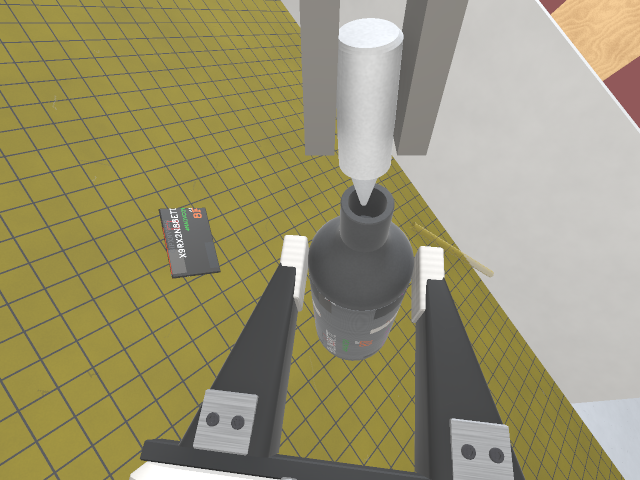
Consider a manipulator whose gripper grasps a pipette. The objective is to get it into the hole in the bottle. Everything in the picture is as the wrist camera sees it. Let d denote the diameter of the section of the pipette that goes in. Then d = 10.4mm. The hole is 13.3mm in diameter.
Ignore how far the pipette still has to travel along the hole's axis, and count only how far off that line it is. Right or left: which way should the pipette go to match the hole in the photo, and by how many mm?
Right, 1.2 mm
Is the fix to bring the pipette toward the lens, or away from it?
Away from the lens, 1.8 mm.
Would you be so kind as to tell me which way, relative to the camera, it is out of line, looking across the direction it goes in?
Toward the camera
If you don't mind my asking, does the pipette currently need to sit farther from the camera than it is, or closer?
farther
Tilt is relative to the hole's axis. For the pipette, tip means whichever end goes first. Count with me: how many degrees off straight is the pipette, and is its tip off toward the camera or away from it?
4 degrees, toward the camera.
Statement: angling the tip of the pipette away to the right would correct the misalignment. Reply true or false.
false
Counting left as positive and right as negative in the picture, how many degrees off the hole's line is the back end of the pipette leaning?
3°
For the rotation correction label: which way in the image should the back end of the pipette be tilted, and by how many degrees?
Right, 3°
